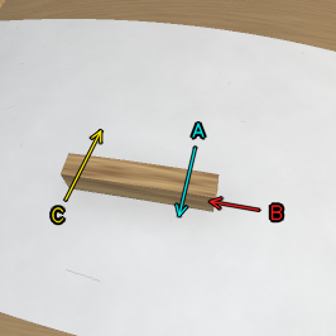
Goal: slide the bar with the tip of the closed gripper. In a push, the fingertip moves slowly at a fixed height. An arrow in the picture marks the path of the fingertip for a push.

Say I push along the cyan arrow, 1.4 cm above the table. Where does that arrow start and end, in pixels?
From (195, 147) to (179, 215)

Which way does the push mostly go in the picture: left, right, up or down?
down

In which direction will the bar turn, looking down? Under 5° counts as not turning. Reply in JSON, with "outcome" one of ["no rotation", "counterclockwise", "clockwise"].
{"outcome": "clockwise"}
